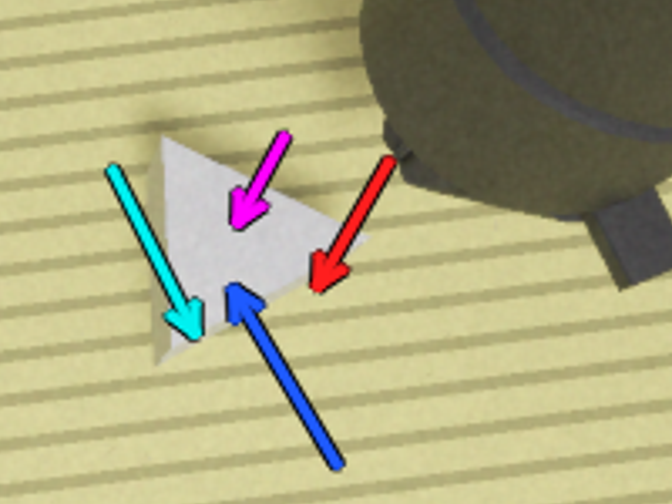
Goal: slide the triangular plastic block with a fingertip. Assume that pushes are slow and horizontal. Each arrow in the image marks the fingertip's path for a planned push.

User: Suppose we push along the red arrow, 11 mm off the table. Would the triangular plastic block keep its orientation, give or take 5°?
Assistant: No.
